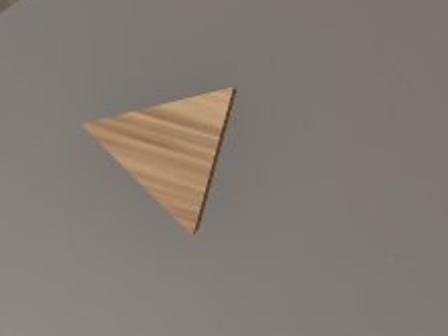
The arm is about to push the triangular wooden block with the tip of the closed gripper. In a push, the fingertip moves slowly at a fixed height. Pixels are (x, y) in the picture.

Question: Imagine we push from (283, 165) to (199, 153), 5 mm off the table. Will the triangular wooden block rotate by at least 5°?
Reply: No.

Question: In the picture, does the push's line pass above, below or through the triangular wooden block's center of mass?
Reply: Through it

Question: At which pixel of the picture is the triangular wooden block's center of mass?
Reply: (173, 149)

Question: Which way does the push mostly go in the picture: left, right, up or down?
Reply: left
